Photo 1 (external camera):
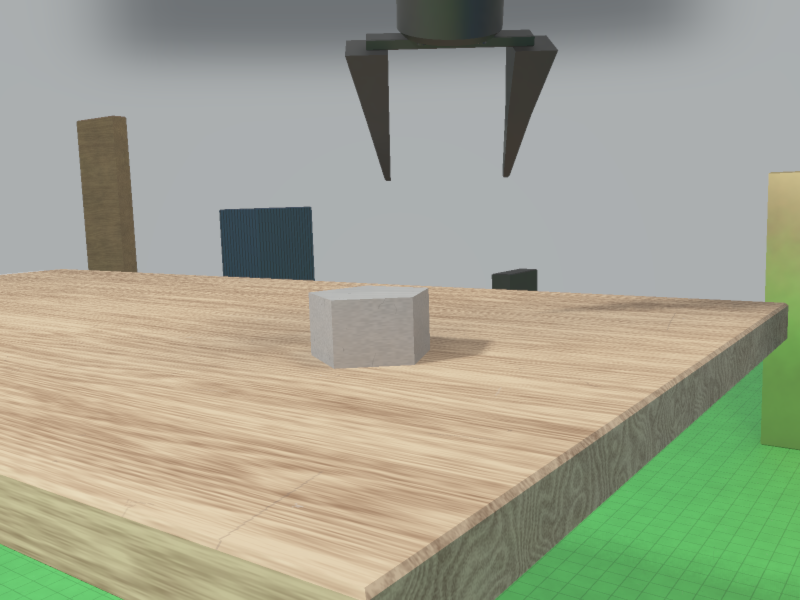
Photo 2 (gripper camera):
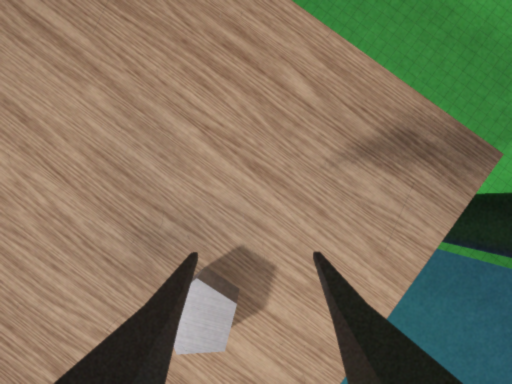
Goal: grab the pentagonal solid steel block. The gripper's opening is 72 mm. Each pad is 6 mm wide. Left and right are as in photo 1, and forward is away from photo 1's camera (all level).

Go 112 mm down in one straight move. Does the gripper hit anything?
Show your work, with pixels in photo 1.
Path of the gripper's tip: (446, 177) to (450, 349)
Height above the table: 100 mm to -12 mm
After 100 mm, a finger hits the table at (395, 335).
Answer: Yes
